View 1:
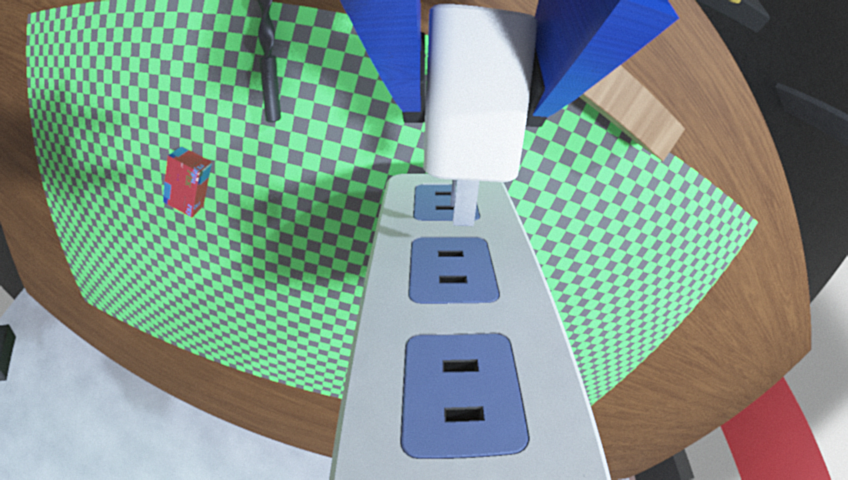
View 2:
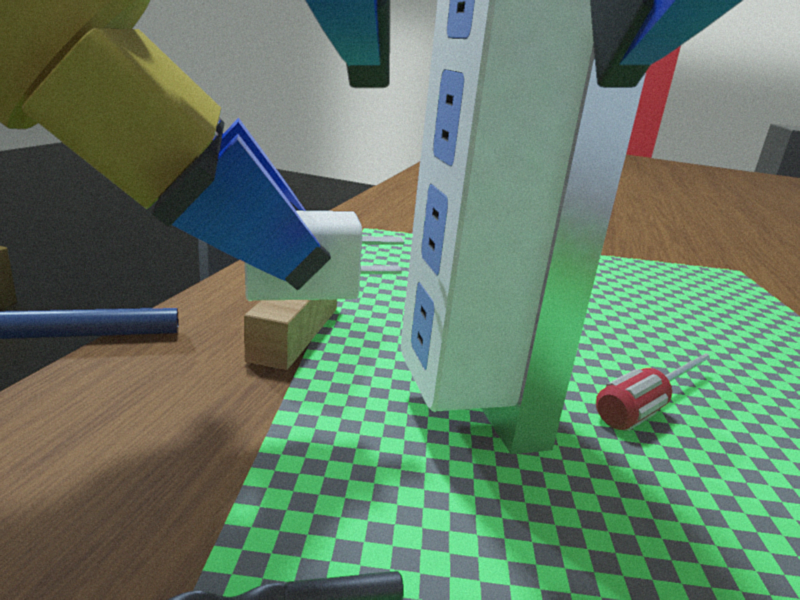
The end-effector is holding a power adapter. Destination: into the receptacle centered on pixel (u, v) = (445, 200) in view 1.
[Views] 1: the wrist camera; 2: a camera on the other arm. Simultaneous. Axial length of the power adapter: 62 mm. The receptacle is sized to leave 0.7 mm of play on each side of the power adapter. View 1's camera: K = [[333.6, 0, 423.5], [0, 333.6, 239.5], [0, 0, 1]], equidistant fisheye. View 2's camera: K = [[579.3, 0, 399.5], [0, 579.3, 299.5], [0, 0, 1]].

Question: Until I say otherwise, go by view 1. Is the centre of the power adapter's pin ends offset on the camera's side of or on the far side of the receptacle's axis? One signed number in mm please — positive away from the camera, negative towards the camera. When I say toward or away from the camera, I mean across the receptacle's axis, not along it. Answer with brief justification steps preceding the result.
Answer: View 1: tip at [461, 215], receptacle at [445, 200]
View 2: tip at [402, 255], receptacle at [421, 325]
Let g be the gap along the axis, d the offset away from view 1's camera, and s the offset to the right in view 1
s ≈ 6.0 mm
In view 1 it looks -4.7 mm out along the axis: 0.88 g + 0.47 d - 0.01 s = -4.7
In view 2 it looks -29.0 mm across the axis (down is positive): 0.85 d - 0.53 s = -29.0
Solving: g = 11.0 mm, d = -30.4 mm
So: -30.4
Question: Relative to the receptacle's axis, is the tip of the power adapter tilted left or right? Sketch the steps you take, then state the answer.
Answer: Tip at [461, 215]
50 mm back along its center line: [475, 55]
If it were straight, that would be at [467, 55]
The difference has a component of 7.9 px right
At about 3.72 px/mm, that's 7.9 / 3.72 = 2.1 mm
Its tail end leans asin(2.1 / 50) = 2° that way, so its tip points left
So: Left
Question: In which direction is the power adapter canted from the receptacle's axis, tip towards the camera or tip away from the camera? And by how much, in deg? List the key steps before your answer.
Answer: If it were straight, the power adapter would be seen about 60° from end-on
It's seen about 61° from end-on
Its tail end leans 61 - 60 = 1° away from the camera, so its tip points towards the camera
So: Towards, 1°
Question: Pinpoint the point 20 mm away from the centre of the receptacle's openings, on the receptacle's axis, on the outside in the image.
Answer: [446, 155]
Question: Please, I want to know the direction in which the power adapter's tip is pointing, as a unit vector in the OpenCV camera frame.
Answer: [-0.04, 0.83, 0.55]
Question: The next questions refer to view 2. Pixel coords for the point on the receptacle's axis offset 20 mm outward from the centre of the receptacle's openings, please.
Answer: [376, 326]
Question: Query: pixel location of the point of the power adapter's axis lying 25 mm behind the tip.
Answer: [341, 255]
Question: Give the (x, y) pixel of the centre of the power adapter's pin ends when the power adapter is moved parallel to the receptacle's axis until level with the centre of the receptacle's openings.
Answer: [427, 255]
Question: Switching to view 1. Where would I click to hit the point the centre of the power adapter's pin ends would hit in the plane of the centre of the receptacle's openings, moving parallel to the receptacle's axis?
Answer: [459, 242]
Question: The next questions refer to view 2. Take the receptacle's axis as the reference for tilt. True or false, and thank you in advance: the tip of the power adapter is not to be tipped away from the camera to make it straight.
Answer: False
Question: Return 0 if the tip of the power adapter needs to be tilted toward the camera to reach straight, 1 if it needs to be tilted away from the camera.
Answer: 1
